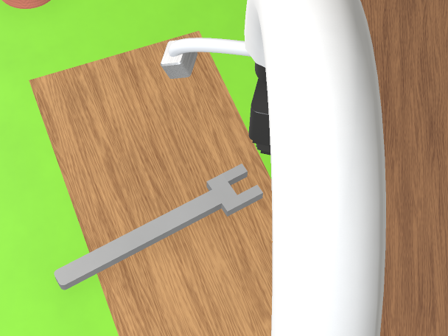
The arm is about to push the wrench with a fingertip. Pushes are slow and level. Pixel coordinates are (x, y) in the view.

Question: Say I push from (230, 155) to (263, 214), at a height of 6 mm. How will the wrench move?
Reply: It slides, and turns clockwise by about 25° (seen from above).
